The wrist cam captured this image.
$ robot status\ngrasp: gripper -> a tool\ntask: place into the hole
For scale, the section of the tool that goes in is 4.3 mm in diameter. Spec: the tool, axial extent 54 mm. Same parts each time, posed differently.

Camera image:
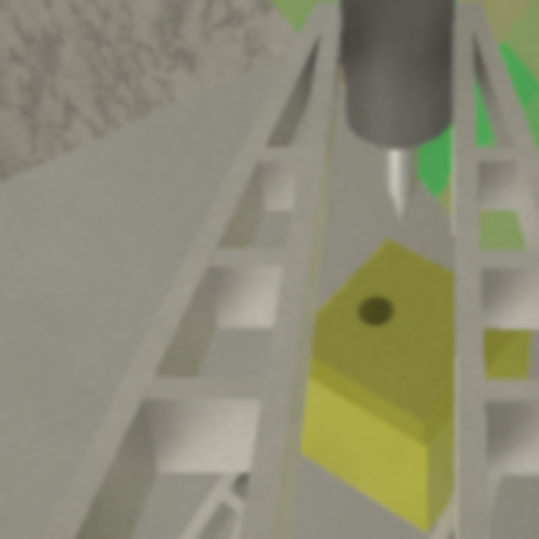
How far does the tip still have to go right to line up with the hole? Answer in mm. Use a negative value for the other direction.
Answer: -3.8
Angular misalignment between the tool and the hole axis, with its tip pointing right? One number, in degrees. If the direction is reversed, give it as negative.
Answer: 0
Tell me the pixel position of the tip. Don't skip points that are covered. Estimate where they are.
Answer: (402, 219)
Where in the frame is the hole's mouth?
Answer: (376, 310)
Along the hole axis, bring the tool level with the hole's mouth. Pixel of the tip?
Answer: (405, 330)
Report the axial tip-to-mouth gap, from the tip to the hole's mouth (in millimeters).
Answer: 21.5 mm

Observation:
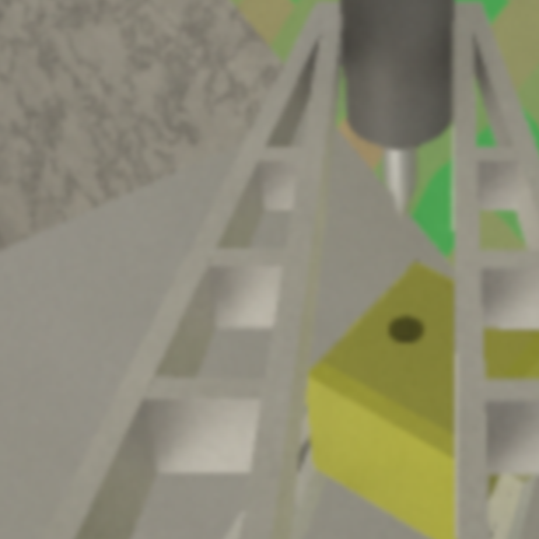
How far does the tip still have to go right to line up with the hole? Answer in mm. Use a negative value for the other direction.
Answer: 0.1
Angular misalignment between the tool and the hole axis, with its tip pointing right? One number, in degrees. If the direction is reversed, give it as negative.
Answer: 0
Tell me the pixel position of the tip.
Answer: (402, 216)
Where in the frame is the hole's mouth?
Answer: (406, 329)
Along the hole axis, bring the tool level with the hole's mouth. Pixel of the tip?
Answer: (405, 348)
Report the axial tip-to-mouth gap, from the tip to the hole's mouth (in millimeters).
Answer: 24.2 mm

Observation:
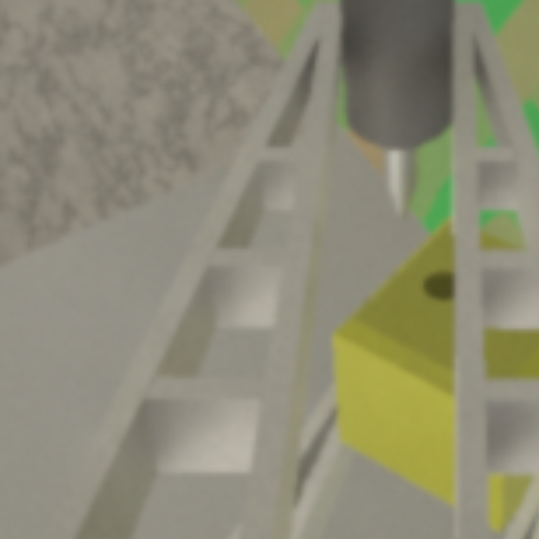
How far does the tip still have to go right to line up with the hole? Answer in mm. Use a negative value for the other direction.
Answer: 5.1
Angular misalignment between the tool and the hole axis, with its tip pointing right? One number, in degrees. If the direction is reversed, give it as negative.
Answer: 0
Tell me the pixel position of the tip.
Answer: (402, 219)
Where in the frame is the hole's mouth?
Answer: (443, 285)
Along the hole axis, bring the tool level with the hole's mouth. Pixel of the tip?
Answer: (403, 266)
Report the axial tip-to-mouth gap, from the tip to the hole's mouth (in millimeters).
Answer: 7.9 mm

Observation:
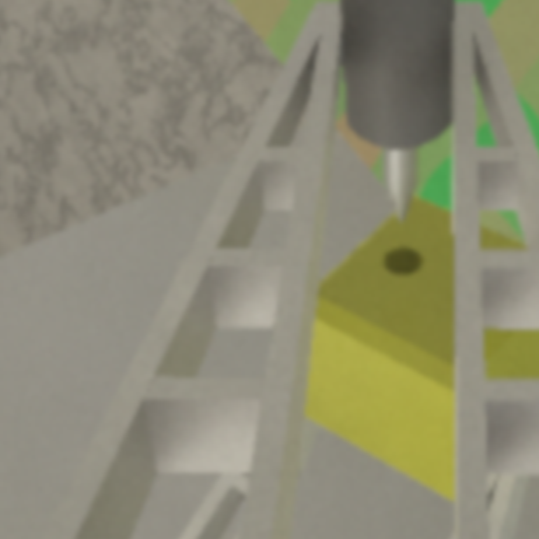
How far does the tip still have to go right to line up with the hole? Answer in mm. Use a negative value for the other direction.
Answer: 0.0
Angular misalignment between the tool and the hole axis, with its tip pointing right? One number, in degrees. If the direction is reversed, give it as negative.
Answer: 0
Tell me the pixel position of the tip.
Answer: (402, 219)
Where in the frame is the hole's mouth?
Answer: (402, 261)
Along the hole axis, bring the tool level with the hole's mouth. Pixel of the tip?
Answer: (402, 261)
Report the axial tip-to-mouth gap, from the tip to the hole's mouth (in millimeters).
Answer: 7.0 mm

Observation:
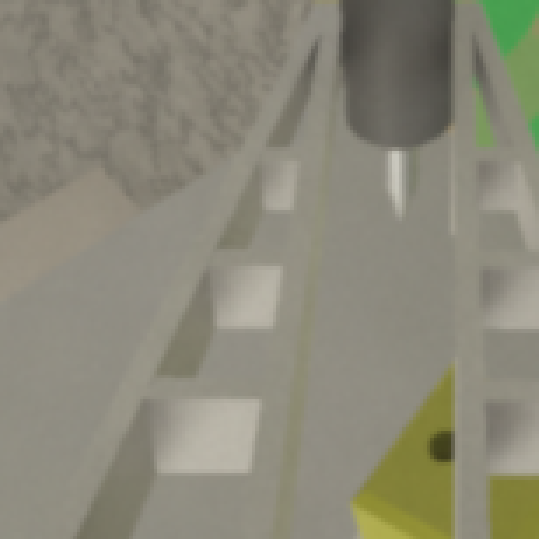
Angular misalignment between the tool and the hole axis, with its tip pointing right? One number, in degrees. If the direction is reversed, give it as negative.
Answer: -9
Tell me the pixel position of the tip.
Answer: (402, 219)
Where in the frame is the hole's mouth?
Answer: (446, 445)
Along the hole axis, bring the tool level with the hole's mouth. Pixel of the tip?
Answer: (444, 399)
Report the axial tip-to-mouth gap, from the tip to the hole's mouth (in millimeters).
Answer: 38.3 mm

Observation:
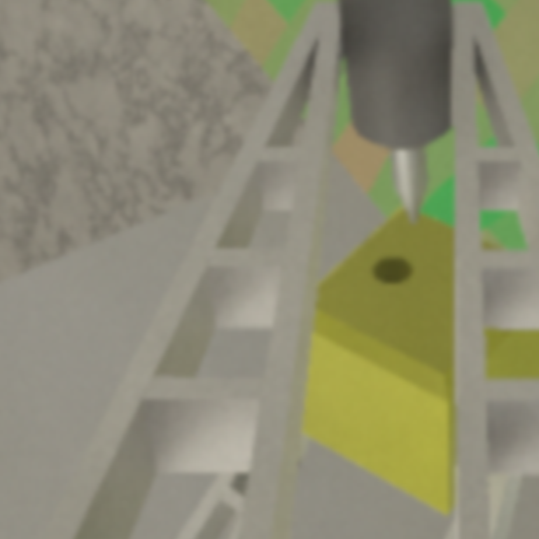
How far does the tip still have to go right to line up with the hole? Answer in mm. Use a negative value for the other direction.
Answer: -2.9
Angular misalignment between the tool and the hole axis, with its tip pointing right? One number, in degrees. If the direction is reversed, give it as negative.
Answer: 3
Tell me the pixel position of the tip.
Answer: (414, 222)
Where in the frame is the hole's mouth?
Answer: (392, 270)
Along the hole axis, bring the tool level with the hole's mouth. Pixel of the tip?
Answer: (415, 268)
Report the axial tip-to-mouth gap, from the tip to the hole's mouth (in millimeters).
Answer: 7.6 mm

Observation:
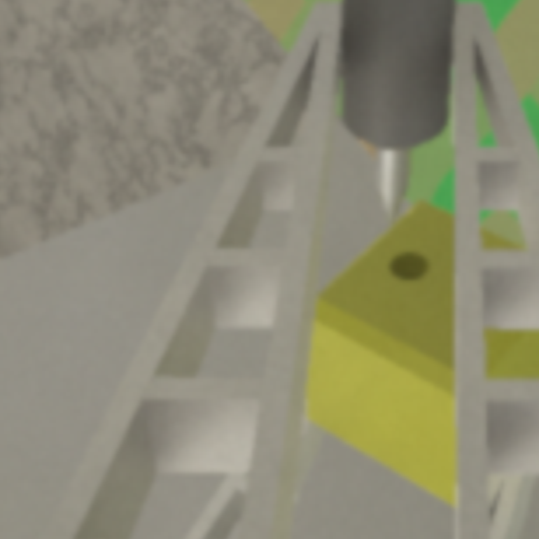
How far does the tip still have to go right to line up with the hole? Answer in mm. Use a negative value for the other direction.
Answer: 2.2
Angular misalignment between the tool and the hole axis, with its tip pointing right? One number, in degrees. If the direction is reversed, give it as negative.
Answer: -3
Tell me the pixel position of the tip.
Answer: (390, 222)
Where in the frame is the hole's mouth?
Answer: (409, 266)
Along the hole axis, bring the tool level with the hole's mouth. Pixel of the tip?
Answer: (392, 265)
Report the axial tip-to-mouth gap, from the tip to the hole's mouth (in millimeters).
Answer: 7.3 mm

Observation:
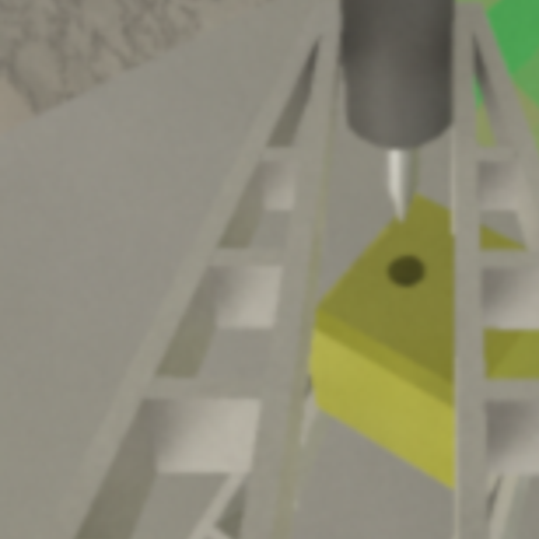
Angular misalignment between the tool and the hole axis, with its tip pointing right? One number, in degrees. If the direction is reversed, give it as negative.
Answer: -3
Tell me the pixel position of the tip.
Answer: (402, 219)
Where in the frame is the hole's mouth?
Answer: (406, 270)
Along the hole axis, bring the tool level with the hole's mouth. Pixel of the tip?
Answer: (407, 278)
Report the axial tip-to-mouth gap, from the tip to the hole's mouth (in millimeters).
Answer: 11.7 mm
